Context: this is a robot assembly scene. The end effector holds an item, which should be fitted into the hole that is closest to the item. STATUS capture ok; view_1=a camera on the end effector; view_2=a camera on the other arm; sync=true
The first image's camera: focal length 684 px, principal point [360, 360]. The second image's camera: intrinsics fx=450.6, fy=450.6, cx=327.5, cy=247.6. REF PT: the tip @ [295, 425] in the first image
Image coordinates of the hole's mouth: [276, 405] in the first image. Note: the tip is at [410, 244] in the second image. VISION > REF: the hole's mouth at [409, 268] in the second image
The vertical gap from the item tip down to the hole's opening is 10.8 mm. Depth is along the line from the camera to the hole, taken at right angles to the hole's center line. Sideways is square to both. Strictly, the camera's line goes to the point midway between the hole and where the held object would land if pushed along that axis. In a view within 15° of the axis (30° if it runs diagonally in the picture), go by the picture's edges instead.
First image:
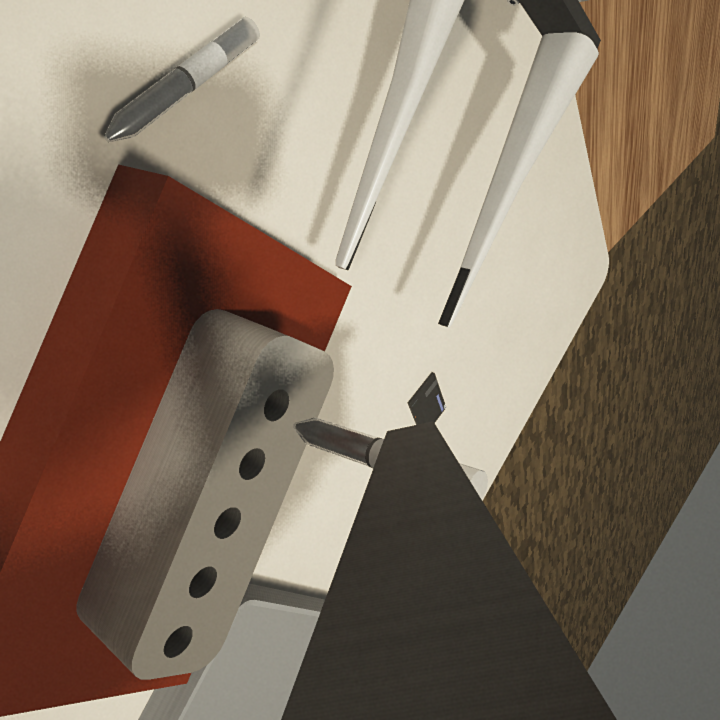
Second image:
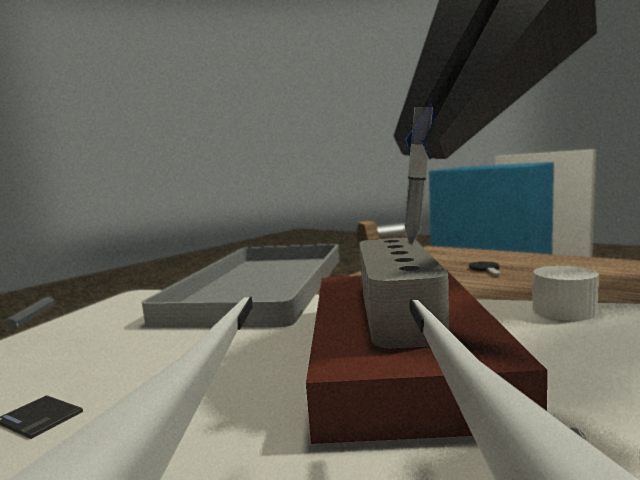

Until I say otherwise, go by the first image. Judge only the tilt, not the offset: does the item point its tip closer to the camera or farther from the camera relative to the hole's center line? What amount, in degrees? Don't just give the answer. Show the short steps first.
If it were straight, the item would be seen about 51° from end-on
It's seen about 44° from end-on
Its rear end leans 51 - 44 = 7° closer to the camera, so its tip points farther from the camera
So: 7° farther

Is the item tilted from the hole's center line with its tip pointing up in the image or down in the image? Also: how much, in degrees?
6° down

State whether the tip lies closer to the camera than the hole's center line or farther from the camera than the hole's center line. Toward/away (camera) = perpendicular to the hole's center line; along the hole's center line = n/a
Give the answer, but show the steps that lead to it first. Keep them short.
The first image: tip at [295, 425], hole at [276, 405]
The second image: tip at [410, 244], hole at [409, 268]
Let g be the gap along the axis, d the offset away from the first image's camera, and s the offset downward in the first image
s ≈ 2.9 mm
In the first image it looks 7.6 mm out along the axis: 0.75 g + 0.66 d - 0.01 s = 7.6
In the second image it looks 0.8 mm across the axis (right is positive): -1.0 d - 0.02 s = 0.8
Solving: g = 10.9 mm, d = -0.9 mm
So: Closer

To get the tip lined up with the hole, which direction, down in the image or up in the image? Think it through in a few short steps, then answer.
Tip at [295, 425], hole at [276, 405]
Gap along the axis ≈ 10.8 mm
Pushed straight in, it lands at [270, 413]
Its miss has a component of 9.6 px down in the image
Scale that way ≈ 3.35 px/mm
Offset = 9.6 / 3.35 = 2.9 mm
So: Up
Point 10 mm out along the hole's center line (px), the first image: [299, 416]
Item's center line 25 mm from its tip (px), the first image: [357, 446]
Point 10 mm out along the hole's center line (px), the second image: [409, 247]
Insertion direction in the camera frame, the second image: [0.07, 0.98, 0.18]
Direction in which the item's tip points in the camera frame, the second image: [-0.04, 0.95, 0.30]
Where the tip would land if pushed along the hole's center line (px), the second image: [411, 266]
